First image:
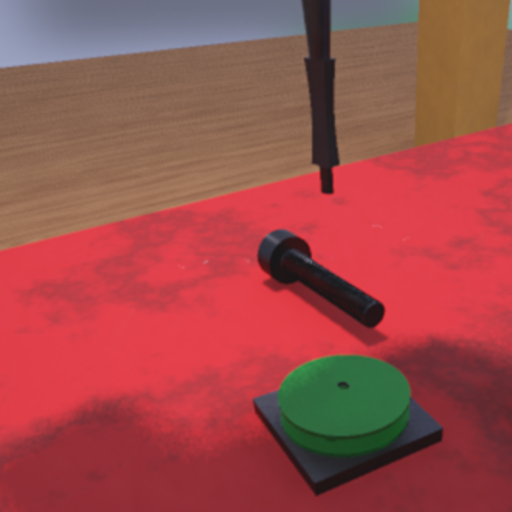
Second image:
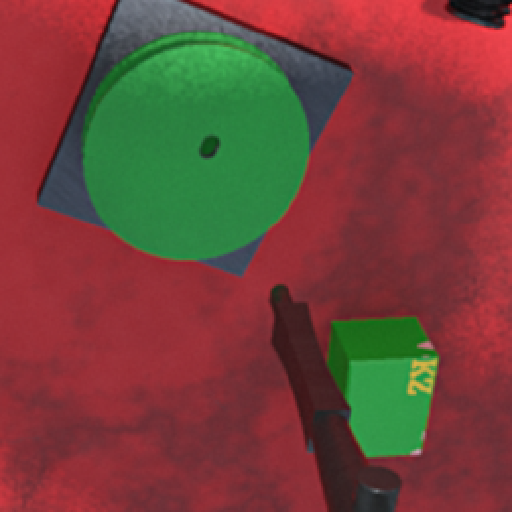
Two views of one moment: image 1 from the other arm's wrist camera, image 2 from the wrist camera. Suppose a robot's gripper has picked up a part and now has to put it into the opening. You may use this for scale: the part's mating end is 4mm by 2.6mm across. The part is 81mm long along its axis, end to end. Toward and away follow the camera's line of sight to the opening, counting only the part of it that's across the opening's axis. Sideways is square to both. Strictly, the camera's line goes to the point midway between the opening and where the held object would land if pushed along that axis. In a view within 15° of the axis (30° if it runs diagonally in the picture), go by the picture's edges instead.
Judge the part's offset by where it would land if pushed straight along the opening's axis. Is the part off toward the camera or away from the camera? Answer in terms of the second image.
toward the camera
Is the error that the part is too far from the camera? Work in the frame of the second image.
No
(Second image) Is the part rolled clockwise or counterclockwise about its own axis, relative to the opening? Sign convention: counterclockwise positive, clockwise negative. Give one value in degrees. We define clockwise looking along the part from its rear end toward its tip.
21
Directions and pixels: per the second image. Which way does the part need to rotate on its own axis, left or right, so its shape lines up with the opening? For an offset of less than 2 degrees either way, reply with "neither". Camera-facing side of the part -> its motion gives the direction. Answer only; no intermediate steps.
Right
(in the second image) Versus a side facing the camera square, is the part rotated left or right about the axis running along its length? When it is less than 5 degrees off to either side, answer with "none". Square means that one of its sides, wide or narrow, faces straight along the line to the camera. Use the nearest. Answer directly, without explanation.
Right
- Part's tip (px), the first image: (327, 192)
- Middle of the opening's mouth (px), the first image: (343, 385)
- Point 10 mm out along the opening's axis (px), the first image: (342, 361)
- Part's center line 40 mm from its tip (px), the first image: (317, 18)
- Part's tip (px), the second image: (278, 295)
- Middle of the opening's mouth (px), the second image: (209, 146)
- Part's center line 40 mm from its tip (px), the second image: (345, 474)
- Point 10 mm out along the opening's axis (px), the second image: (216, 167)
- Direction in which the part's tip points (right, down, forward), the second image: [-0.01, -0.58, 0.82]
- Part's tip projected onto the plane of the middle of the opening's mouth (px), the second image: (217, 130)
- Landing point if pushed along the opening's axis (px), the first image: (338, 380)
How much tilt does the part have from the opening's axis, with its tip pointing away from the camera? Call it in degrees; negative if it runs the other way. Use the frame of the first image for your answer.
0
